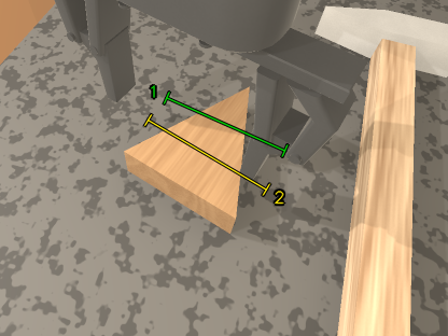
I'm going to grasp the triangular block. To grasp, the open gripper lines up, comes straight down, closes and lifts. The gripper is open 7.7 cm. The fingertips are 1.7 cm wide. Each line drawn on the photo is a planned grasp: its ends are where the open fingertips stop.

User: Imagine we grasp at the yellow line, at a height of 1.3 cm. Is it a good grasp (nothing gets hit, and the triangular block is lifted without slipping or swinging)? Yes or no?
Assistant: Yes
